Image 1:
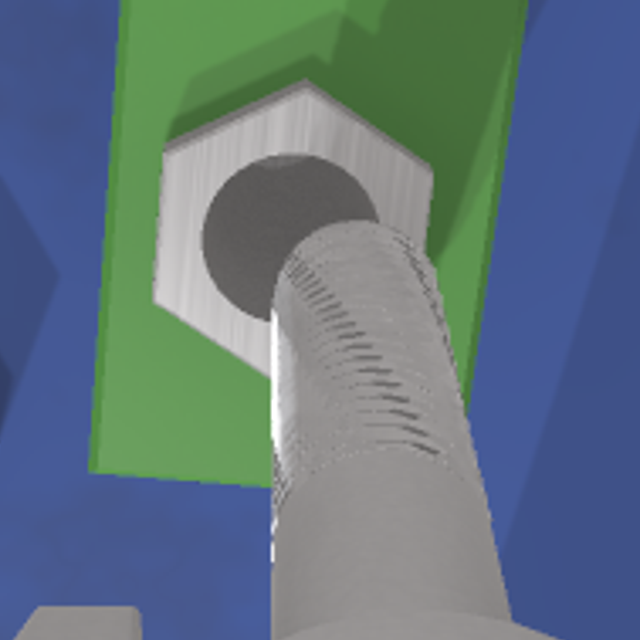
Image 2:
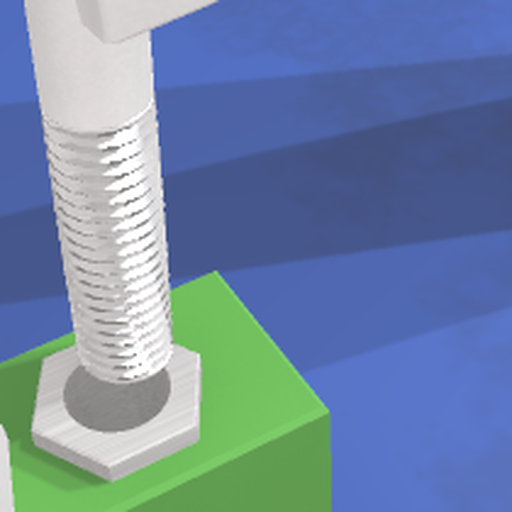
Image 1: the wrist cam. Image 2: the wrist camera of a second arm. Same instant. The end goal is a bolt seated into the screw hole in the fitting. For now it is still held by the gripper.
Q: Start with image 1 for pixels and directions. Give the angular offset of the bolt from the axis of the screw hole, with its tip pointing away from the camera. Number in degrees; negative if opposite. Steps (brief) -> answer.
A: If it were straight, the bolt would be seen about 19° from end-on
It's seen about 21° from end-on
Its back end leans 21 - 19 = 2° away from the camera, so its tip points toward the camera
Answer: -2
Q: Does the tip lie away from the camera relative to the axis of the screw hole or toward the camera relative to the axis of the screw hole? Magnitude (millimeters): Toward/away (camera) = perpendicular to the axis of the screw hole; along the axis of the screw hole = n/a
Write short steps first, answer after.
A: Image 1: tip at x=355, y=294, screw hole at x=290, y=240
Image 2: tip at x=125, y=349, screw hole at x=117, y=389
Let g be the gap along the axis, d the offset away from image 1's camera, and s the offset to the right in image 1
s ≈ 5.2 mm
In image 1 it looks 6.0 mm out along the axis: 0.29 g + 0.95 d - 0.05 s = 6.0
In image 2 it looks 6.1 mm out along the axis: 0.66 g + 0.4 d + 0.63 s = 6.1
Solving: g = 0.3 mm, d = 6.5 mm
Answer: away, 6.5 mm
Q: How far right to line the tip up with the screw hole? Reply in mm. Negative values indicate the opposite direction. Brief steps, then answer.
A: Tip at x=355, y=294, screw hole at x=290, y=240
Gap along the axis ≈ 0.5 mm
Pushed straight in, it lands at x=354, y=293
Its miss has a component of 53.9 px right
Scale that way ≈ 10.45 px/mm
Offset = 53.9 / 10.45 = 5.2 mm
Answer: -5.2
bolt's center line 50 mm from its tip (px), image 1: x=381, y=539
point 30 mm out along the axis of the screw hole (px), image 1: x=304, y=349
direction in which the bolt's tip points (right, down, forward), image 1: [0.06, -0.38, 0.92]
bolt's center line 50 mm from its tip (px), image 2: x=97, y=102
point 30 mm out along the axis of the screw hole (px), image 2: x=90, y=252
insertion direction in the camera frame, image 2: [0.06, 0.73, 0.68]
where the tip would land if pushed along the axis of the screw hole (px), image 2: x=126, y=351
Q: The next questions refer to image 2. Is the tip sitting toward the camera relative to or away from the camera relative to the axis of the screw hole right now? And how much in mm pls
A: away, 7.8 mm
